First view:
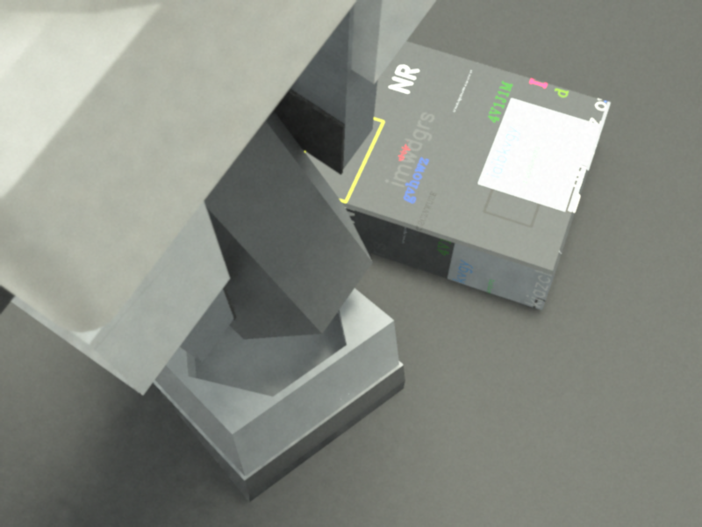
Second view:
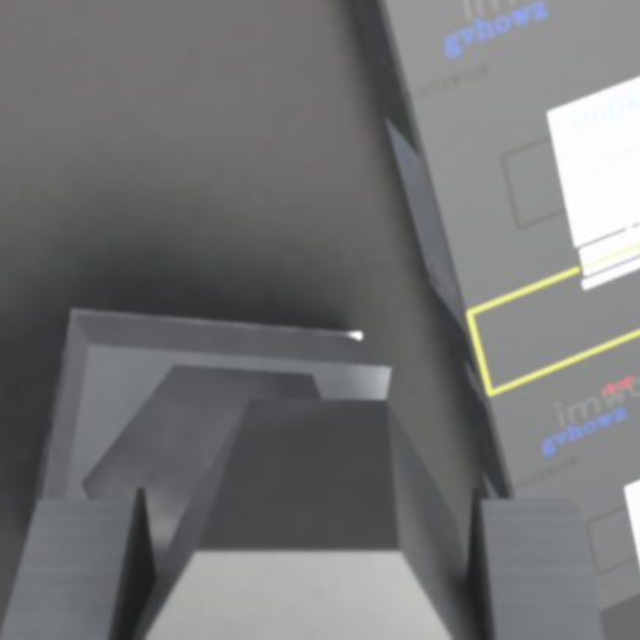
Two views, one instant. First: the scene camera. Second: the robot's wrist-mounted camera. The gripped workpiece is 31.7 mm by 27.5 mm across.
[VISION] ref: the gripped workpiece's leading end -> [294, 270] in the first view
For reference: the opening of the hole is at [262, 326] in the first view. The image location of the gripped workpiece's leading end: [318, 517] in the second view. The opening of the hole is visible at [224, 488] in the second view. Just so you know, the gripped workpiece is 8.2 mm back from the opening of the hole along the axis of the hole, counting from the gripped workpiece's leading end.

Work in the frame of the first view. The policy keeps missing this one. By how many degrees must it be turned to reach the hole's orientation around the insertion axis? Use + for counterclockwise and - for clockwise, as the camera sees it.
-10°
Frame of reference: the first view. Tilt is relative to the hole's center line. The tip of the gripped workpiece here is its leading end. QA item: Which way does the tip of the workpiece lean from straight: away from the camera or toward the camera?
The tip leans 7° away from the camera.
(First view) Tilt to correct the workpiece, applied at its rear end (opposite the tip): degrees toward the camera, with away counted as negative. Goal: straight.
-7°
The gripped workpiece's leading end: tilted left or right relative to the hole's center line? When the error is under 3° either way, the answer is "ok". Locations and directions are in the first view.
right
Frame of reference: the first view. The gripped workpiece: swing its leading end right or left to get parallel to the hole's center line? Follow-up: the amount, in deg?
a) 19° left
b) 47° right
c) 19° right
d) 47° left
a
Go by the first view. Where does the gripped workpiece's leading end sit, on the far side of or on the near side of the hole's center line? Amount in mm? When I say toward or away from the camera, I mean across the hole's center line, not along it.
far side, 4.5 mm
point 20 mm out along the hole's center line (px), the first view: [244, 251]
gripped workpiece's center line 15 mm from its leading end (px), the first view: [257, 228]
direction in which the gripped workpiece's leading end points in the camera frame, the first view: [0.39, 0.50, 0.77]
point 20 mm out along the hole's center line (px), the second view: [269, 565]
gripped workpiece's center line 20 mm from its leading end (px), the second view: [311, 587]
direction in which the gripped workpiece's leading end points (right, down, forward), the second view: [0.00, -0.06, 1.00]
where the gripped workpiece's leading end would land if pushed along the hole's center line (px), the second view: [297, 488]
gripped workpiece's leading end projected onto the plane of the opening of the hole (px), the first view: [300, 300]
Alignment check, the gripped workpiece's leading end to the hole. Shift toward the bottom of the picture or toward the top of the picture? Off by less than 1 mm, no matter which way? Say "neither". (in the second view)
up
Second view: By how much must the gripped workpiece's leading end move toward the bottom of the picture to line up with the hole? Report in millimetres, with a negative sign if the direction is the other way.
-1.4
